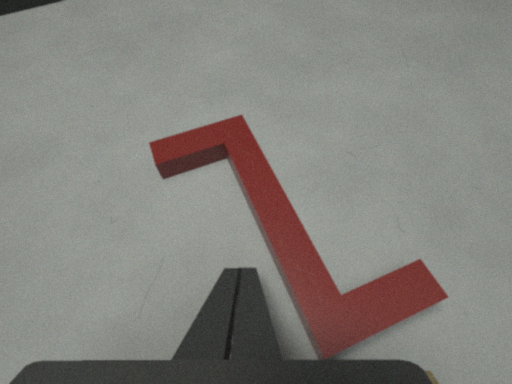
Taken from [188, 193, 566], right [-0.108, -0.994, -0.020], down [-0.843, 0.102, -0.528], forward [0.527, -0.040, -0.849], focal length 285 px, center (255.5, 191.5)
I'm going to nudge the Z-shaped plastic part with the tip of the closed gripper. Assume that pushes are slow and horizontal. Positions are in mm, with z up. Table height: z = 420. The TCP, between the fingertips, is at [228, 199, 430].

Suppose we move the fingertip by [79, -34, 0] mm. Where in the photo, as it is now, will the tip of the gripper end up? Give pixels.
[285, 141]

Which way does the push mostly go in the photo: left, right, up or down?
up

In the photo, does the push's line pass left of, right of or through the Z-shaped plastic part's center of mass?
Left of it

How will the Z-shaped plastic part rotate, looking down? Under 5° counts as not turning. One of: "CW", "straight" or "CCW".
CW

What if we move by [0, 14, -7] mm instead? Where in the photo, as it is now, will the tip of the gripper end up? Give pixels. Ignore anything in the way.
[213, 278]
